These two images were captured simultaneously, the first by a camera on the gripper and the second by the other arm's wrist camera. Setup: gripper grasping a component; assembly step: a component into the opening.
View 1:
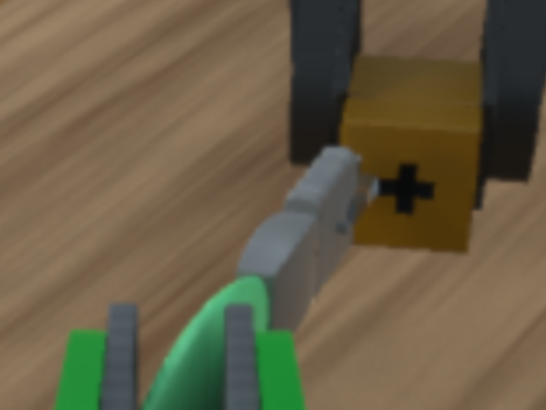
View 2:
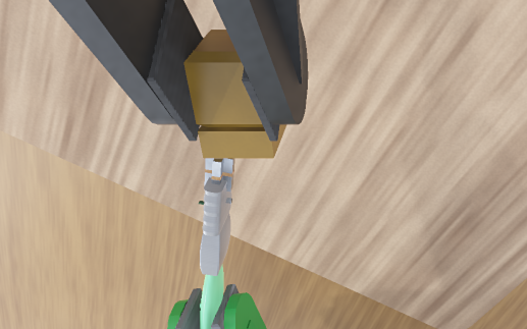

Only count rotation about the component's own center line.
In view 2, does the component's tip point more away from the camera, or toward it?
Toward

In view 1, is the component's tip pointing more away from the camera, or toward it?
Away
